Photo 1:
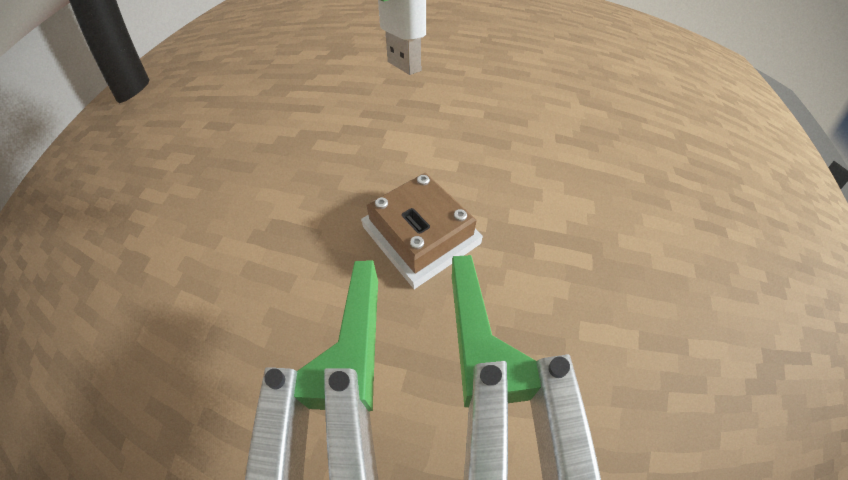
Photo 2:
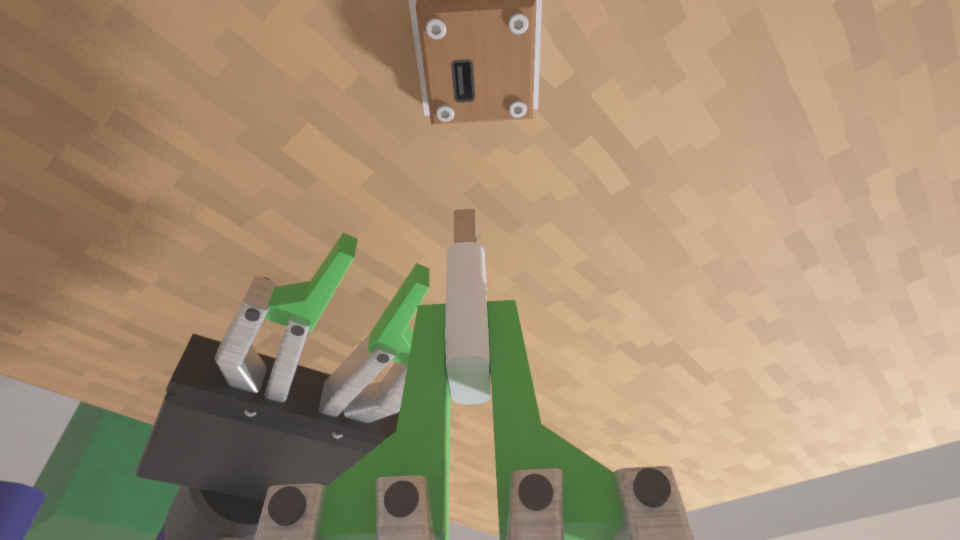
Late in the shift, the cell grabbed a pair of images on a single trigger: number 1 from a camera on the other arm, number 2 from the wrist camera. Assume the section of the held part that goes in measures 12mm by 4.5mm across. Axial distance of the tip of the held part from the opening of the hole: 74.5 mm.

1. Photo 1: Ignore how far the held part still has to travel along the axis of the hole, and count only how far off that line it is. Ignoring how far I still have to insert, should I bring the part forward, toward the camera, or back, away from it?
I should bring it forward.
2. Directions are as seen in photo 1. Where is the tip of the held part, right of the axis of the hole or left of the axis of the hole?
Left
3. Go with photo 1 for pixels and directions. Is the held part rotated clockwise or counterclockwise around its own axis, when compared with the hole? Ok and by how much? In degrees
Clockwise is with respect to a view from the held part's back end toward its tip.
0°
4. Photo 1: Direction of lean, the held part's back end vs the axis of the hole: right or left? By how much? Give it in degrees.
0°
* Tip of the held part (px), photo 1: (404, 66)
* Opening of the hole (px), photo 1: (415, 220)
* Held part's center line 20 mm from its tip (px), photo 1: (401, 6)
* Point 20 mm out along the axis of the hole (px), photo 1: (414, 190)
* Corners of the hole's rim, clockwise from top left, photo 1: (402, 214), (411, 209), (428, 226), (419, 232)
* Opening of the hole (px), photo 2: (463, 81)
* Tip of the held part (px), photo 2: (466, 229)
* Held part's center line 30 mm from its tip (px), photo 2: (468, 342)
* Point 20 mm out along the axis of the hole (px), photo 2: (463, 113)
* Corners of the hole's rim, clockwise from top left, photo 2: (453, 62), (470, 61), (472, 99), (456, 100)
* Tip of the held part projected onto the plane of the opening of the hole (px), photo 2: (463, 72)
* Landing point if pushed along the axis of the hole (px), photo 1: (411, 216)
